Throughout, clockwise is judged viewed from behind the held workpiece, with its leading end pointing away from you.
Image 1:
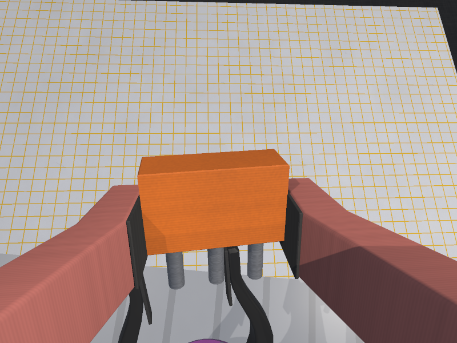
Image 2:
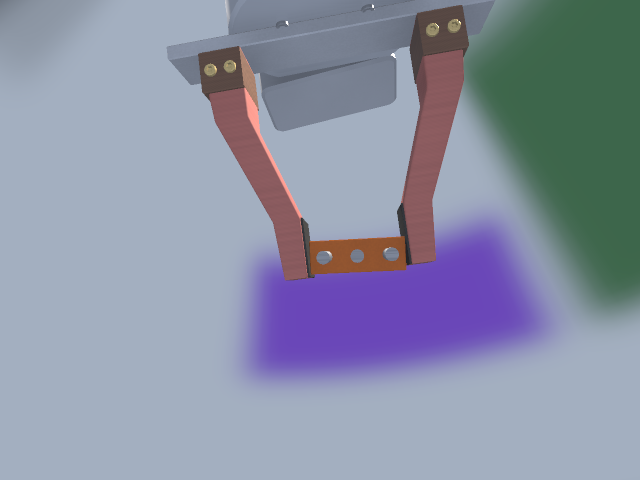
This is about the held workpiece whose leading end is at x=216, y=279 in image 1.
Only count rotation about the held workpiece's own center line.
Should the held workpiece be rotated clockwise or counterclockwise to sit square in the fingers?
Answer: Clockwise
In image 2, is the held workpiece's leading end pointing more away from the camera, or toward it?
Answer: Toward
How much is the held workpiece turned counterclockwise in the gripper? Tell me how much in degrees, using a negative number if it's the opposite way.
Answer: 5
